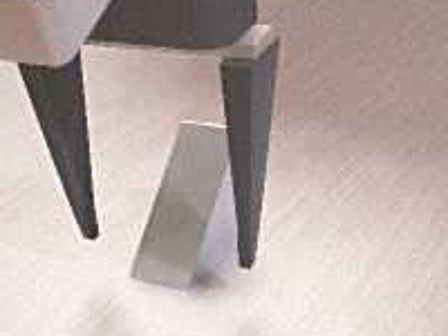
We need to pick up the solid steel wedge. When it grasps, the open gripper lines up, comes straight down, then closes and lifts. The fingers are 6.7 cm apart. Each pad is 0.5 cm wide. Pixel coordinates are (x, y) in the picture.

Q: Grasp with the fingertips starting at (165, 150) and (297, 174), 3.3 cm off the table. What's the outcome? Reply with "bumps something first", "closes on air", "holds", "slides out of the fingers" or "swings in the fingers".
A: holds
